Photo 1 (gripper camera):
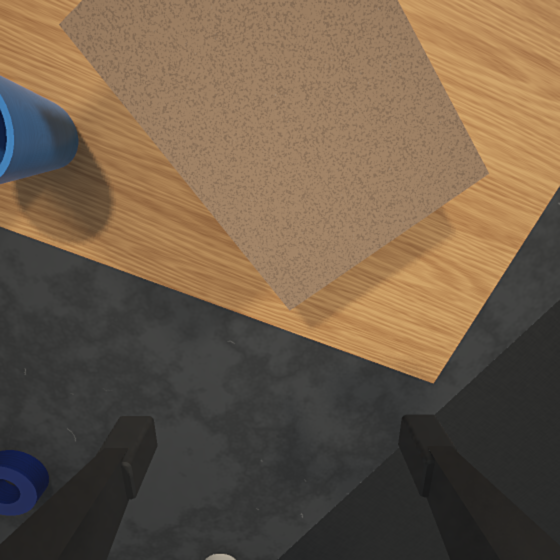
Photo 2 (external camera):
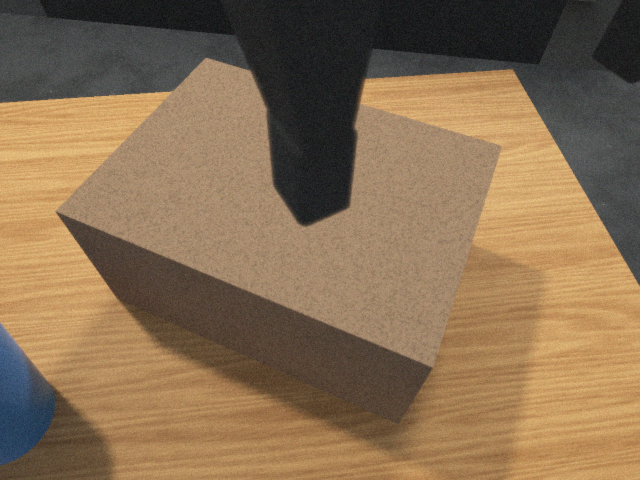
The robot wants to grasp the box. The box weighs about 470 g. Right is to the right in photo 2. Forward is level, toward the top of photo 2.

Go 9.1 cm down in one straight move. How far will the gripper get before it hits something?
All the way
